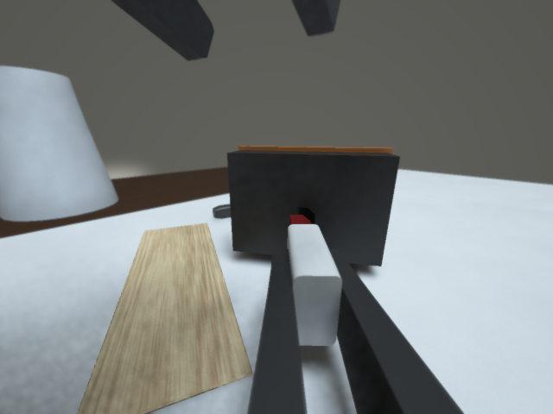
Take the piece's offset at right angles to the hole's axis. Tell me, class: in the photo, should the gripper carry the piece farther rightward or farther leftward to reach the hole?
It should carry it farther rightward.
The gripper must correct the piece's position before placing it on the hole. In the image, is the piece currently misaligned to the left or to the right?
To the left
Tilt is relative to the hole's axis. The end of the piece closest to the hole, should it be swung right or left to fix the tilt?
It should be swung right.
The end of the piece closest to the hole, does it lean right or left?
It leans left.
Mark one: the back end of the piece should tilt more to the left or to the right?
left
